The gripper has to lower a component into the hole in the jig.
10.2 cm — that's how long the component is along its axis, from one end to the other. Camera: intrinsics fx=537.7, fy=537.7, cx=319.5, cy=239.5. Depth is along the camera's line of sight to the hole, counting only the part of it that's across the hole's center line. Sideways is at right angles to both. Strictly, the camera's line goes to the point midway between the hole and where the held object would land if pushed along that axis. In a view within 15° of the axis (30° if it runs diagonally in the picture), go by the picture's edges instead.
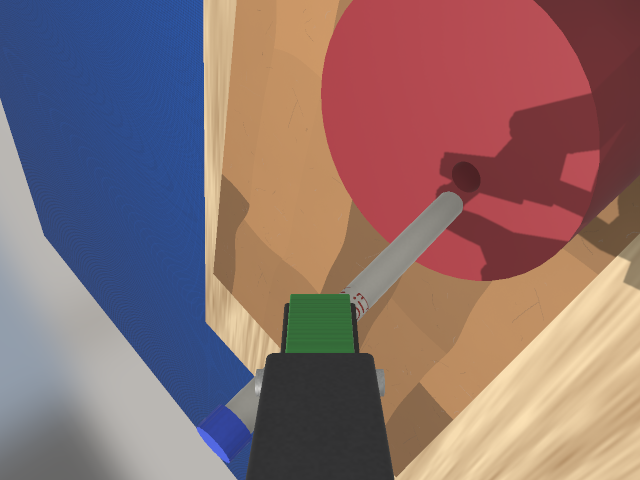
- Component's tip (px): [452, 202]
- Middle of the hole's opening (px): [465, 177]
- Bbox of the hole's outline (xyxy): [451, 161, 480, 192]
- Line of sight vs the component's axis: 45.9°
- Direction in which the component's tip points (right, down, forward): [0.64, -0.56, 0.52]
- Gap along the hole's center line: 12.2 mm
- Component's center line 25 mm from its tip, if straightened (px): [403, 235]
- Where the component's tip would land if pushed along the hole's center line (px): [473, 187]
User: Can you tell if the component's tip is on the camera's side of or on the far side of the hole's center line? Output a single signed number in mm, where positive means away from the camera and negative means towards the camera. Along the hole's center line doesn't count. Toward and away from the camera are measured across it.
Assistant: -0.1
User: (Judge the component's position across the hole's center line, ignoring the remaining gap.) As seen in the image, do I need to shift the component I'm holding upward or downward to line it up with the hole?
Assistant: upward
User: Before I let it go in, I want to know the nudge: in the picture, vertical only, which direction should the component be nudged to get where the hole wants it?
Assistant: Up
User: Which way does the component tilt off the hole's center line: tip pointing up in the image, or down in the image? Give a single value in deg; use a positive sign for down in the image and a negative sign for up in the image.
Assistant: -8.4
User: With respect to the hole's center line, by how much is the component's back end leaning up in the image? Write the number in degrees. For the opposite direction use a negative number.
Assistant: -8.4
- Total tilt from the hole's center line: 8.8°
